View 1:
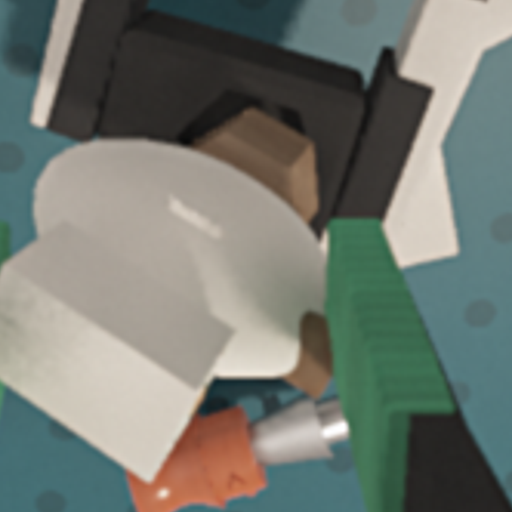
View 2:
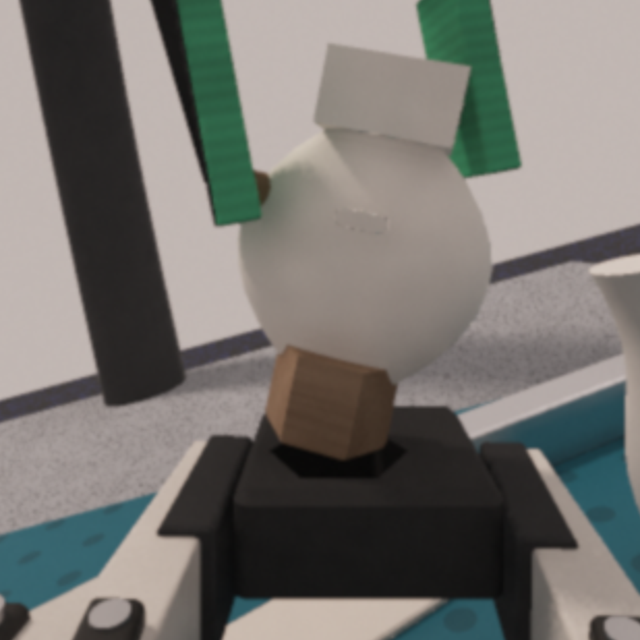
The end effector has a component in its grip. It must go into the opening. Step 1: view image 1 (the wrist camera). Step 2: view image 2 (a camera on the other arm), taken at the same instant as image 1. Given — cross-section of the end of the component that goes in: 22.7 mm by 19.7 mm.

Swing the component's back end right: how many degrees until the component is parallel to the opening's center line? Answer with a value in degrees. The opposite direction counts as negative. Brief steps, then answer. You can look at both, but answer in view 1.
Tip at (259, 170)
50 mm back along its center line: (141, 300)
If it were straight, that would be at (217, 329)
The difference has a component of 81.2 px left
At about 8.08 px/mm, that's 81.2 / 8.08 = 10.0 mm
Its back end leans asin(10.0 / 50) = 12° that way, so its tip points right
Final answer: 12

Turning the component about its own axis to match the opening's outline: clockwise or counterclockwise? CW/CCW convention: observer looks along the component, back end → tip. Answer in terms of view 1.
counterclockwise

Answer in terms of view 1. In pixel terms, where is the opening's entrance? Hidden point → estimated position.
(246, 157)

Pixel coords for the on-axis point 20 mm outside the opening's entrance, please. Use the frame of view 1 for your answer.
(230, 206)

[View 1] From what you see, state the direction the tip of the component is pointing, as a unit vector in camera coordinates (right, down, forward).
[0.38, -0.19, 0.90]

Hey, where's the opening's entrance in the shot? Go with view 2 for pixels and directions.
(338, 450)

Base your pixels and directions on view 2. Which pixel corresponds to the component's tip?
(323, 431)

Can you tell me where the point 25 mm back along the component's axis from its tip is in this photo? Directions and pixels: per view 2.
(352, 295)

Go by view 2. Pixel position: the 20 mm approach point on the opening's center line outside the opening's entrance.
(339, 338)

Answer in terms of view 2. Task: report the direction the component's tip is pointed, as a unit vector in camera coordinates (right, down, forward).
[-0.21, 0.98, -0.03]

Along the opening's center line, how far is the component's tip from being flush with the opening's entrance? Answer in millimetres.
3.3 mm

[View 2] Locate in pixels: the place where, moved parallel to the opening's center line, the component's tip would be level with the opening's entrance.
(323, 450)

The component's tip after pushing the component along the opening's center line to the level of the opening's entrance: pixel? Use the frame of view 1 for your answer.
(261, 163)
